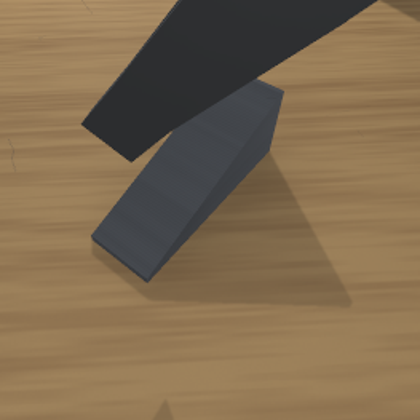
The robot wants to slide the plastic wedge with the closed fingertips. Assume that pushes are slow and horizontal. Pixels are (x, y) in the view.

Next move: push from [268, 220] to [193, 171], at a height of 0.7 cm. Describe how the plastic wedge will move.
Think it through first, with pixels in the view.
In the view, it goes mostly left.
The center of mass is at [206, 156]. Projected to the push's height, it's at [205, 164].
The push's line passes below the center of mass.
Pushing left, below the center of mass, turns it clockwise.
Answer: It slides, and turns clockwise by about 30° (seen from above).
